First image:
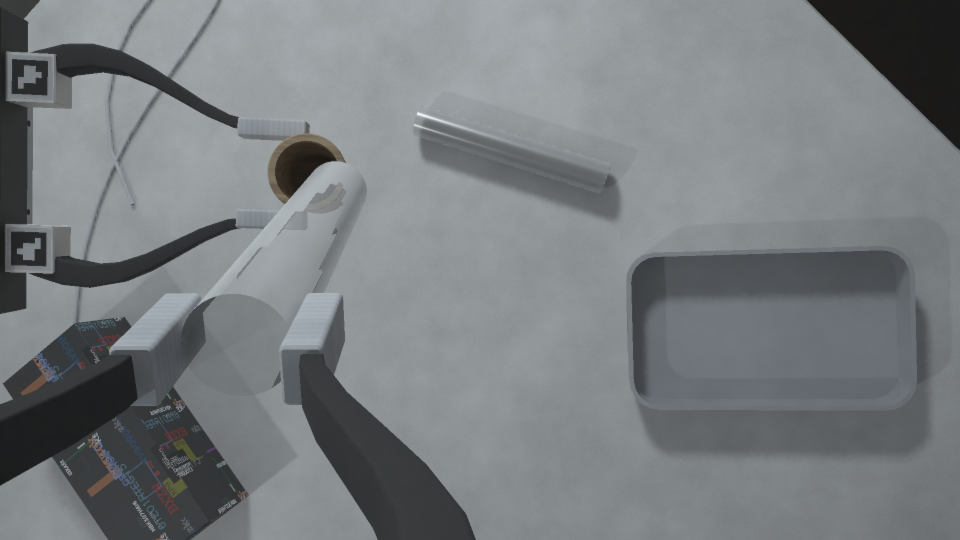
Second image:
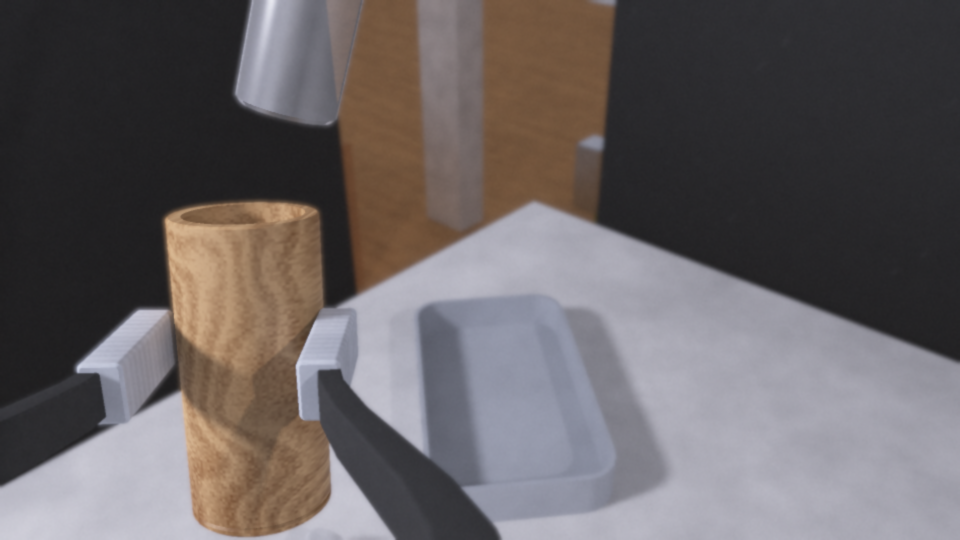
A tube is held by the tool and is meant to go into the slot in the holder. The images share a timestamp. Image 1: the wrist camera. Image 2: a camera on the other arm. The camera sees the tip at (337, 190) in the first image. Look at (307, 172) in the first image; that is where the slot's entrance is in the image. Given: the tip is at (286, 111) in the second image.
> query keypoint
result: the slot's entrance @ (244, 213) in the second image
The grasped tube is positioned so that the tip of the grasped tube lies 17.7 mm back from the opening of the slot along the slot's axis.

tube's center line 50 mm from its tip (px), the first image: (310, 232)
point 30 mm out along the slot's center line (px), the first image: (298, 166)
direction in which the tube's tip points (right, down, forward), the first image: [-0.04, -0.32, 0.95]
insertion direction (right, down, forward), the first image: [-0.14, -0.06, 0.99]
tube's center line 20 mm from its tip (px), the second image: (307, 4)
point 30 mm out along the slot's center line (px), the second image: (232, 40)
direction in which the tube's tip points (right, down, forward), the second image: [-0.28, 0.91, 0.30]
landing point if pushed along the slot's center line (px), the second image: (291, 203)
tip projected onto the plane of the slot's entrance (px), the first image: (340, 192)
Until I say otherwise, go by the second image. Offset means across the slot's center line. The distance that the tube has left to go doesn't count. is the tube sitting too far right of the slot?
yes
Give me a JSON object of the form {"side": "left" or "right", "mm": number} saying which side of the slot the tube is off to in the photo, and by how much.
{"side": "right", "mm": 8.6}
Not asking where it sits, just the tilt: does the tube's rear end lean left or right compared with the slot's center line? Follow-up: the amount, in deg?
right, 14°
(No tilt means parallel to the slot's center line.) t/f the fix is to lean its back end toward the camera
false
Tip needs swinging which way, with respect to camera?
Toward the camera.
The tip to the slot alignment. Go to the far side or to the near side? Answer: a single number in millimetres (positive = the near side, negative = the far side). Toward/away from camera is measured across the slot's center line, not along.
9.6
